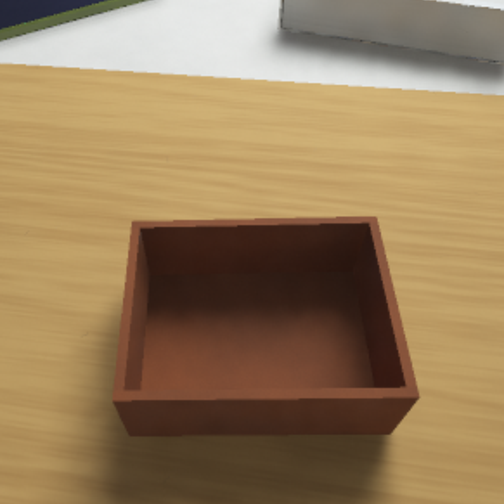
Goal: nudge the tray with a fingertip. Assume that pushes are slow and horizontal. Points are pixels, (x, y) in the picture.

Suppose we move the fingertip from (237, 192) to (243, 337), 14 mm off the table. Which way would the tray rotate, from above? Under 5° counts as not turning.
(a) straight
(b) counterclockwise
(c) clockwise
b
